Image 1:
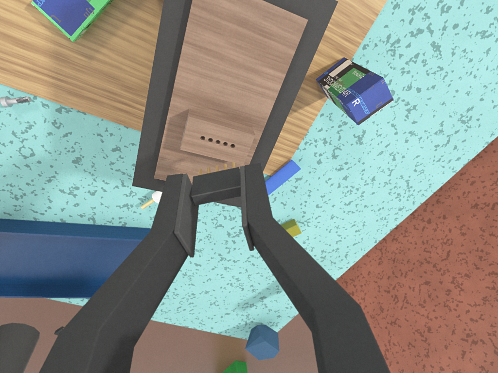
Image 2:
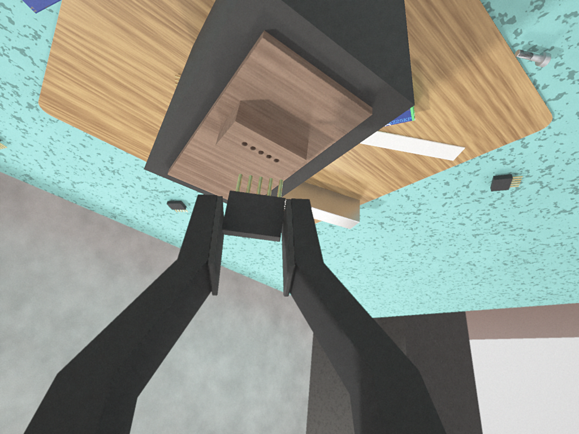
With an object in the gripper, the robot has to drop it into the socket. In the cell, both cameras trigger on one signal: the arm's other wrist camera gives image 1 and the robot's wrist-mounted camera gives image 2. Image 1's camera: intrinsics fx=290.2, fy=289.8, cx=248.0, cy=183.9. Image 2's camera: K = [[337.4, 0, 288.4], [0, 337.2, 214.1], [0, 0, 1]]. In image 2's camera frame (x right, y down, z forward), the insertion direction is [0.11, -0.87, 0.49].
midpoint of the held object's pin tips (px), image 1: (216, 166)
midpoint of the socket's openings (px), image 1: (217, 142)
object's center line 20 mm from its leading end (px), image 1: (218, 193)
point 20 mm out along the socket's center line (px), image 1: (220, 164)
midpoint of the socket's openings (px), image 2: (261, 152)
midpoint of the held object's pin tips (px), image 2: (261, 177)
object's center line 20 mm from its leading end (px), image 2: (252, 230)
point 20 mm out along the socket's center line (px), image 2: (252, 197)
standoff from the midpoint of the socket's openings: 14.0 mm
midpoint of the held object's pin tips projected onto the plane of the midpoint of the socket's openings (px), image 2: (266, 146)
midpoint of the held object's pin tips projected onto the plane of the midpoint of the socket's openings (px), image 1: (215, 151)

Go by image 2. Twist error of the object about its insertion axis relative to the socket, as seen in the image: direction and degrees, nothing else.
counterclockwise 30°

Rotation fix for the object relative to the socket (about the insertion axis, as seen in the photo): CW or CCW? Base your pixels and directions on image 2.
CW

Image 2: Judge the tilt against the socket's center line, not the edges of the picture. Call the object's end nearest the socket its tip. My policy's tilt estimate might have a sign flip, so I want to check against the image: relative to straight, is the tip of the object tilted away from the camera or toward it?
The tip is tilted toward the camera.

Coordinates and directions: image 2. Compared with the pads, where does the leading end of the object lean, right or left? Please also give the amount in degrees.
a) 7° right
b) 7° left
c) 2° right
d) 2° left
a

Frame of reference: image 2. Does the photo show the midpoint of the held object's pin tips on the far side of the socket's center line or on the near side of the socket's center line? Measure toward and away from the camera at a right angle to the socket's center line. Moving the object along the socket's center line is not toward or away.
near side

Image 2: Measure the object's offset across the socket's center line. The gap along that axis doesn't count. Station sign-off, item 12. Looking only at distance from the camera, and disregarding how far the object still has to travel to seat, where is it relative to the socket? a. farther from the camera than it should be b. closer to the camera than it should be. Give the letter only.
b

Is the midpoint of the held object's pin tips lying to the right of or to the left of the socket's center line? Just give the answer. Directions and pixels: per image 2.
right

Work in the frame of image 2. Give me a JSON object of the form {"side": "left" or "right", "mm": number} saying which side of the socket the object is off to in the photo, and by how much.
{"side": "right", "mm": 1.6}

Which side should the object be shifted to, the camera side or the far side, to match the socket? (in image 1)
The camera side, 4.3 mm.

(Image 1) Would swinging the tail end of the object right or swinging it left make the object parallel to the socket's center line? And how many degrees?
right, 1°

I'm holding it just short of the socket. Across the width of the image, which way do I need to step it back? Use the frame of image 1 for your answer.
To the right.

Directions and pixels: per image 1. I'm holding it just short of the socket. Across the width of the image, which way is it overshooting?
To the left.
